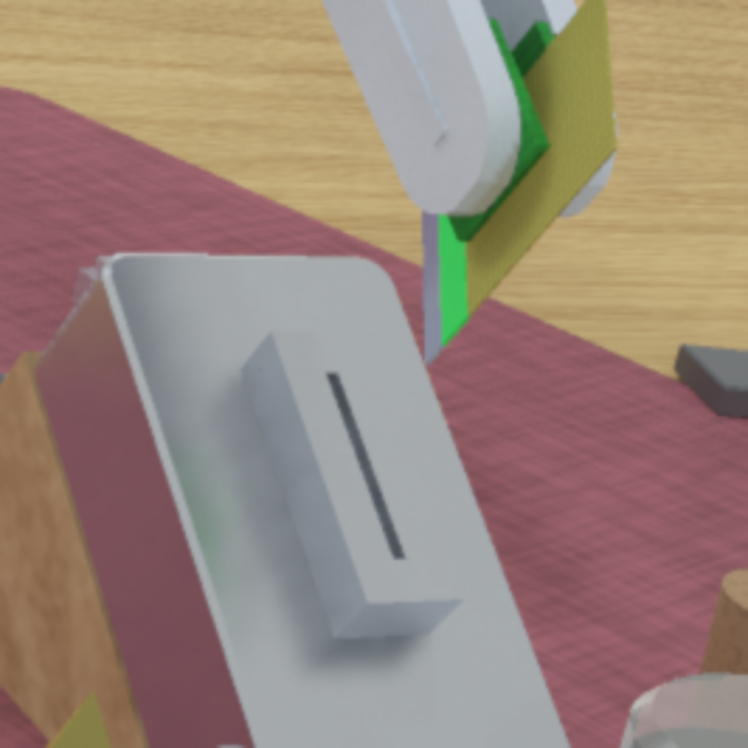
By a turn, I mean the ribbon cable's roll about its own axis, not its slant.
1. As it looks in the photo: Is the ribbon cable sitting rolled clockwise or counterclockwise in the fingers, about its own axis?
clockwise
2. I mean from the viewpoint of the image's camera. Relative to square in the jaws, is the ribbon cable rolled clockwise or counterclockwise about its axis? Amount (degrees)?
clockwise, 20 deg
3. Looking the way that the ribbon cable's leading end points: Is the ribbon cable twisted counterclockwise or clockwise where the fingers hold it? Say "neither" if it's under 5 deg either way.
clockwise
